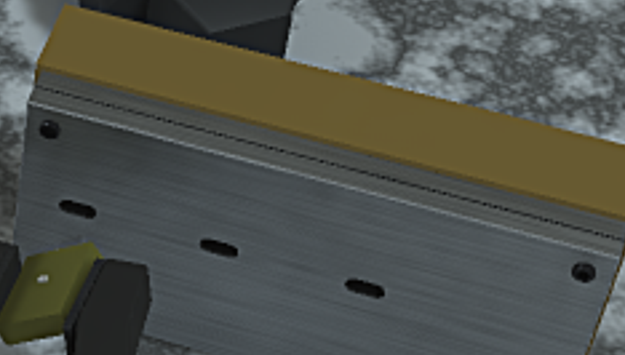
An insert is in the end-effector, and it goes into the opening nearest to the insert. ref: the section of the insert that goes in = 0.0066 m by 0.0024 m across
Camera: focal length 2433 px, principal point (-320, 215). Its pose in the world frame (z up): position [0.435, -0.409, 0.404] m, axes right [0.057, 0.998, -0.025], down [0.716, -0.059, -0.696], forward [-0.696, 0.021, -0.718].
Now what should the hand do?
Turn the insert 37° clockwise, as seen from its rear end. Shift the insert 2 mm to the left and 3 mm away from the viewer. Then push it straight in.

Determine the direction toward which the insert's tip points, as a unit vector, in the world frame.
[-0.89, 0.46, 0.00]

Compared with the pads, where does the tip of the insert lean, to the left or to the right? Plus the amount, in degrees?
Left, 2°

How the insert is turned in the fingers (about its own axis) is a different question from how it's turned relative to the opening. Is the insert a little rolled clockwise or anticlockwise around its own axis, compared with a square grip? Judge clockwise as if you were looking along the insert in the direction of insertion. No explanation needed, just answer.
Anticlockwise

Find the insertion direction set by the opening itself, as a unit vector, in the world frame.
[-0.89, 0.45, 0.00]

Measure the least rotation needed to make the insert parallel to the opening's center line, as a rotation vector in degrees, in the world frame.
[0, 0, 1]
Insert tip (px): (73, 241)
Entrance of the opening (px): (77, 209)
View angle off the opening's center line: 46°
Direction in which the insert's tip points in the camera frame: [0.41, -0.66, 0.63]
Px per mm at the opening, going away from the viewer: 3.3
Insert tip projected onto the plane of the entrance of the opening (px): (89, 205)
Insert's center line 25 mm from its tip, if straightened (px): (37, 325)
